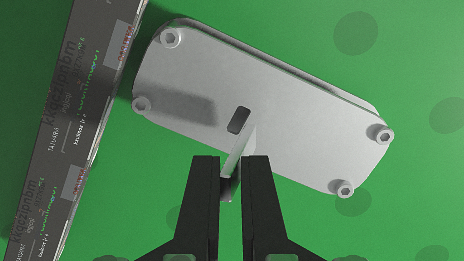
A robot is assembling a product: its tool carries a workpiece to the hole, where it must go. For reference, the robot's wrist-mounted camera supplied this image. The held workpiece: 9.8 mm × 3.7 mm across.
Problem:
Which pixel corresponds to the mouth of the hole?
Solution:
(238, 120)

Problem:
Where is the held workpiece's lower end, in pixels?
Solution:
(251, 135)

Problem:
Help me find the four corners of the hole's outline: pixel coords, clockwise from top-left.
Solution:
(238, 104), (252, 110), (237, 135), (224, 130)

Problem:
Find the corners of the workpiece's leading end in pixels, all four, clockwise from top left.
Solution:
(247, 123), (254, 124), (254, 146), (247, 145)

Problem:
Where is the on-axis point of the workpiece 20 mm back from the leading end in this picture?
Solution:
(234, 168)

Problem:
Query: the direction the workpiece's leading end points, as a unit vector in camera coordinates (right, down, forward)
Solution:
[0.29, -0.50, 0.82]

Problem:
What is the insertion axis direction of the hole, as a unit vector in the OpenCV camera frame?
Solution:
[-0.02, -0.46, 0.89]

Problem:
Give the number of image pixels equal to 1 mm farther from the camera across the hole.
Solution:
2.6

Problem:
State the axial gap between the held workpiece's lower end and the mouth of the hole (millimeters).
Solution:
7

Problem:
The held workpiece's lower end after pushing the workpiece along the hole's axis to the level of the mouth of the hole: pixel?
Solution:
(249, 126)

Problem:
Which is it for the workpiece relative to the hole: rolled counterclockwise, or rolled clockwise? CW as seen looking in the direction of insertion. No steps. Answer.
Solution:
counterclockwise

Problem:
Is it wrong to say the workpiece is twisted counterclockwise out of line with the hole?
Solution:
No

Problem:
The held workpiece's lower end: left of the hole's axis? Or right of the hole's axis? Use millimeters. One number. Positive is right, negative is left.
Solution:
4

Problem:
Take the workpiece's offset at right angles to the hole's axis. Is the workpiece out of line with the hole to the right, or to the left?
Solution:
right

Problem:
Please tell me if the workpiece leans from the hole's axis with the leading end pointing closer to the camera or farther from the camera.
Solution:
closer

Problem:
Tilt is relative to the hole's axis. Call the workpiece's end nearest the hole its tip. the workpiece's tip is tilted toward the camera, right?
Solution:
yes

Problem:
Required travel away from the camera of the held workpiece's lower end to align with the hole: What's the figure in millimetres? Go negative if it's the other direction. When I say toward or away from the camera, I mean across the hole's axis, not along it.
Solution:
-3

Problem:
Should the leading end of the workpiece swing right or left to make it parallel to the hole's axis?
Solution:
left

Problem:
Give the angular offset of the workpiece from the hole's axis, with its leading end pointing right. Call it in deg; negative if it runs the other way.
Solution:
18

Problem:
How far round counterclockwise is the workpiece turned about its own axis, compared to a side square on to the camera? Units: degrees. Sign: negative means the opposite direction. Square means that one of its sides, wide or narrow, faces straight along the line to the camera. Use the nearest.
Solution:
21

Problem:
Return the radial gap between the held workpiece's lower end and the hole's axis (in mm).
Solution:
5
